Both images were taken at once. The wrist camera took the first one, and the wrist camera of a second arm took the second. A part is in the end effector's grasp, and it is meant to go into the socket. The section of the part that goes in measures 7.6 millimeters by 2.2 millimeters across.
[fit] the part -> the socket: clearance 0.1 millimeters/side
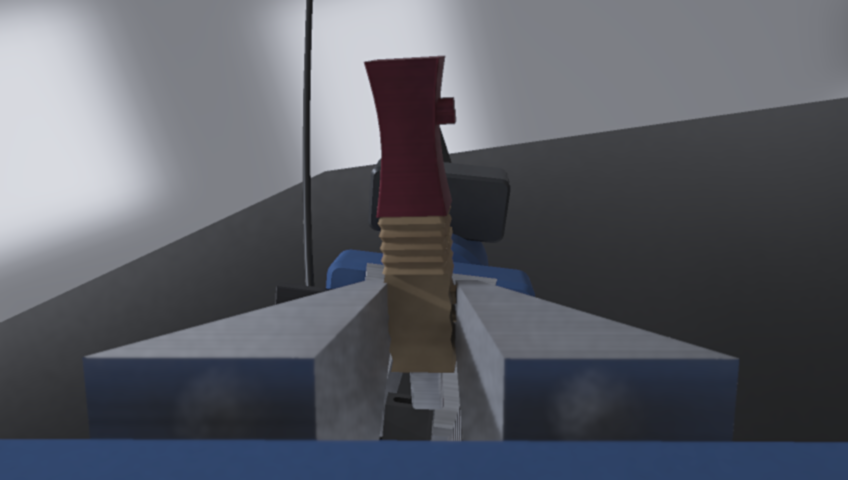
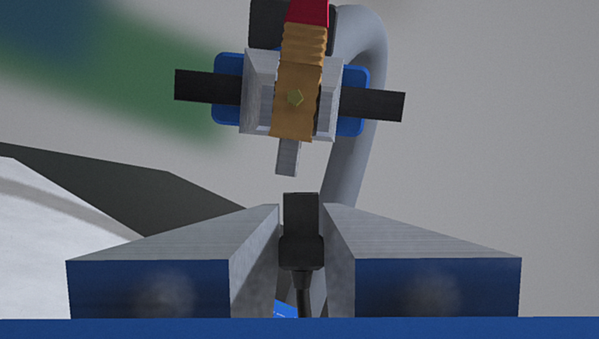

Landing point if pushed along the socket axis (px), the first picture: [426, 424]
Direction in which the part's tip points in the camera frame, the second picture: [-0.15, 0.99, 0.05]
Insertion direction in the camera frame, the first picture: [-0.10, 0.95, 0.31]
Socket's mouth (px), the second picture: [300, 193]
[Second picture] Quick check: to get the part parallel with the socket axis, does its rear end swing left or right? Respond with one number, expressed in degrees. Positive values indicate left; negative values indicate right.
+9
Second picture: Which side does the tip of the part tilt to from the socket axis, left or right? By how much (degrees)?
Left, 9°
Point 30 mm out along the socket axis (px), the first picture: [420, 292]
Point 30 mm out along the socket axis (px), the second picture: [299, 97]
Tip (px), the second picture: [285, 175]
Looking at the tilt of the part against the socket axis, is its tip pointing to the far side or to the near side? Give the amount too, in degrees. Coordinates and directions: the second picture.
0°
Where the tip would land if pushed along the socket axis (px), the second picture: [285, 190]
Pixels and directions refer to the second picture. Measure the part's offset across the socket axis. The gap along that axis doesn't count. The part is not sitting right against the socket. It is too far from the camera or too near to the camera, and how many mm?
Too far from the camera, by 9.0 mm.
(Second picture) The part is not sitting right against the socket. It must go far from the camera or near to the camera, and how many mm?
Near to the camera, by 9.0 mm.
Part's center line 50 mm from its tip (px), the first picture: [415, 202]
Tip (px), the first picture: [428, 406]
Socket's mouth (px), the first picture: [408, 401]
